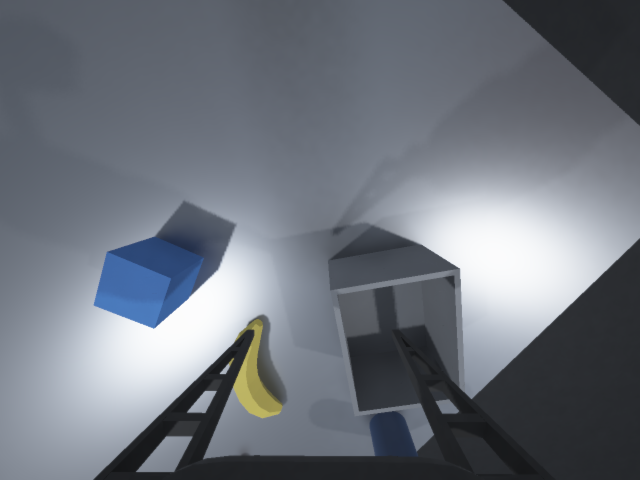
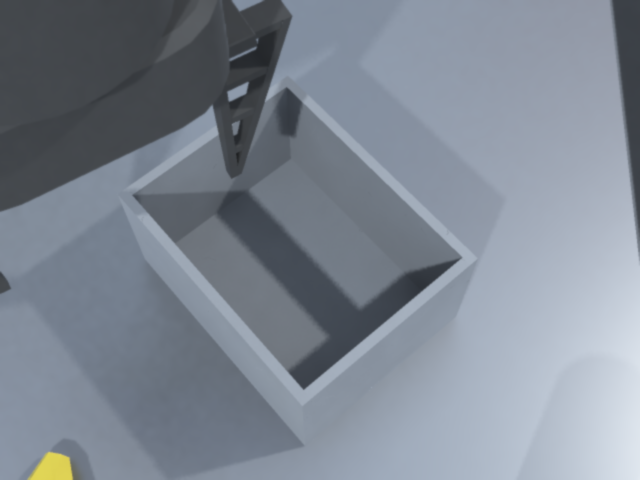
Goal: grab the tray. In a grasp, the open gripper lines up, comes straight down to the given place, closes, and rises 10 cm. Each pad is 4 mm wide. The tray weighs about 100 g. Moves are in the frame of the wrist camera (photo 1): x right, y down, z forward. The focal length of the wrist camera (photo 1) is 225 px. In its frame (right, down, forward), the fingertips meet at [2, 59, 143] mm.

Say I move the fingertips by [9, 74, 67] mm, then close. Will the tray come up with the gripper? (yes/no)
no
